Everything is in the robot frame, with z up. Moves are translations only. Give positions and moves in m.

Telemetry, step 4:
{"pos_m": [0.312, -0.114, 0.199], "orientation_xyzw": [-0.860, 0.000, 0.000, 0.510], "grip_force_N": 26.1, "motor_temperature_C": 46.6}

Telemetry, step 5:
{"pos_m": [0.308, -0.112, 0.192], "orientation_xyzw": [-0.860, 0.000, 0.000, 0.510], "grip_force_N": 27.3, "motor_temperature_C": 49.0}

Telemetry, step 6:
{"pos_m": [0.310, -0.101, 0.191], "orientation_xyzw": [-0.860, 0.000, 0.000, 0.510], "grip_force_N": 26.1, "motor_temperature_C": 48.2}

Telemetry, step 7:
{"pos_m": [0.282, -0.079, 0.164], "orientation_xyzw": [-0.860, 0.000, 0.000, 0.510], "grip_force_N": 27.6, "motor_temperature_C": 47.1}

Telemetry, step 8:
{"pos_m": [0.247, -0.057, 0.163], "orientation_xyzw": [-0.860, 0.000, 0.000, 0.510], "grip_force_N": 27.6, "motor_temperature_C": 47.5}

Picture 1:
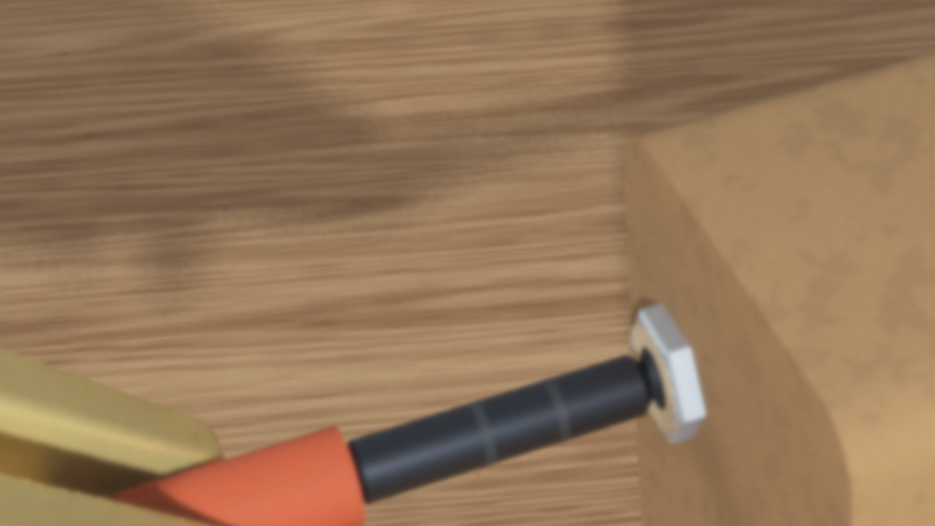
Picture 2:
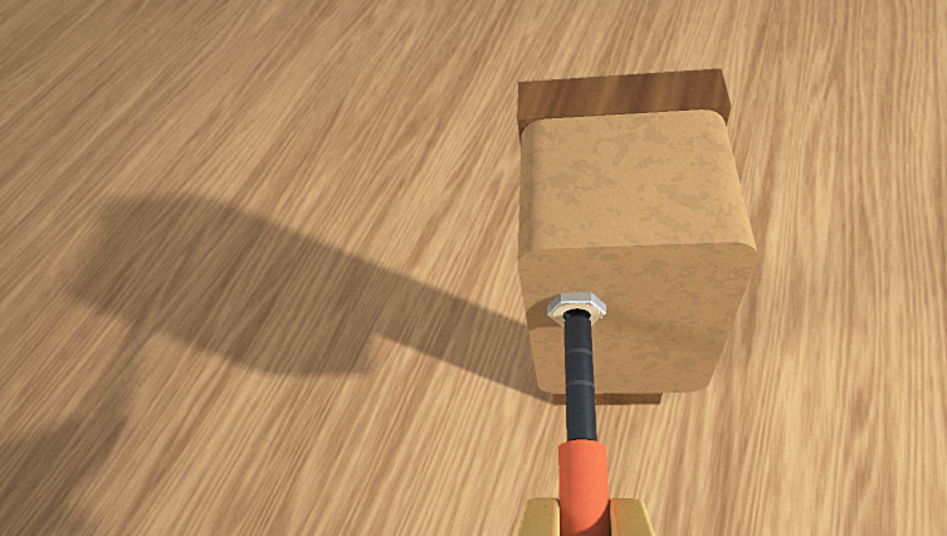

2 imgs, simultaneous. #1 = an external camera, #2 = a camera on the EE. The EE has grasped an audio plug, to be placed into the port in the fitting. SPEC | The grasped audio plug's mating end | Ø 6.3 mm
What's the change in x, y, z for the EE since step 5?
[-0.061, 0.055, -0.029]
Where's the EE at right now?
[0.247, -0.057, 0.163]
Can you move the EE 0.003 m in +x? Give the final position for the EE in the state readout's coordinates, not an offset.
[0.250, -0.057, 0.163]
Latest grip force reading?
27.6 N
